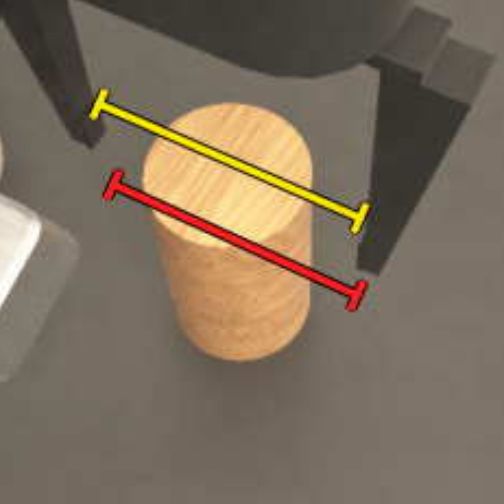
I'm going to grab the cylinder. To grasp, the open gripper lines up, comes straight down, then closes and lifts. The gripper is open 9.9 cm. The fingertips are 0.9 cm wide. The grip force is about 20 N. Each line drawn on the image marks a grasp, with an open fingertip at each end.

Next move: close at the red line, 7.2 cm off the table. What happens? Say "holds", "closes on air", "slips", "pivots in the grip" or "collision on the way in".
holds
